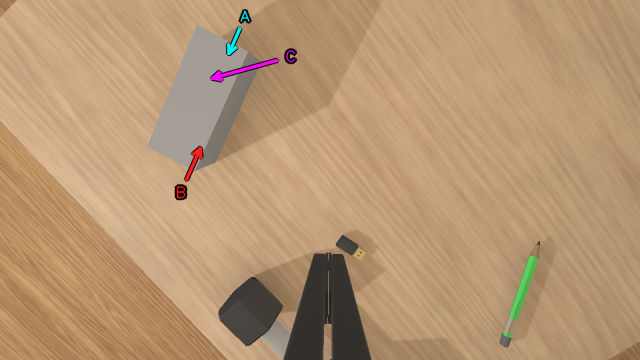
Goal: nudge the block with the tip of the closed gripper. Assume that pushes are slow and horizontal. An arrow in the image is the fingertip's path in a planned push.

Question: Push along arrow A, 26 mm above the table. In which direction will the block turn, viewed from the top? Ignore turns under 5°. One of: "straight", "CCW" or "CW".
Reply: straight

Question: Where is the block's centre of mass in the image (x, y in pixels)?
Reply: (207, 102)
